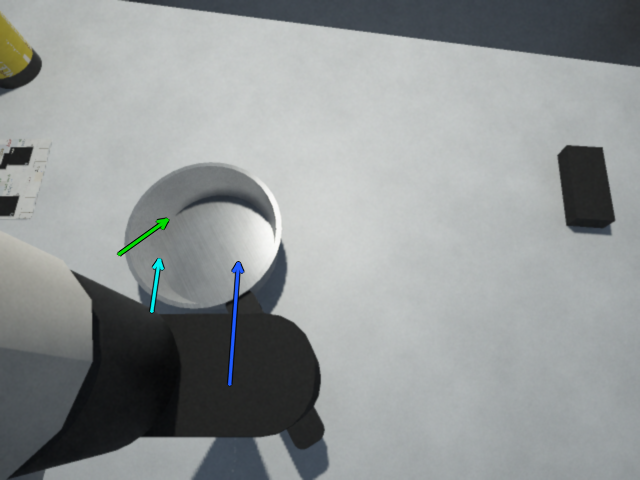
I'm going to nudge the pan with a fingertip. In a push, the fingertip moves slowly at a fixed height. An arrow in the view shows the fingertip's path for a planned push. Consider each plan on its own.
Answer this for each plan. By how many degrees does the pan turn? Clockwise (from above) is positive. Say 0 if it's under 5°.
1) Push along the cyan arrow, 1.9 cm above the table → 25
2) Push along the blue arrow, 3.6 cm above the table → -19
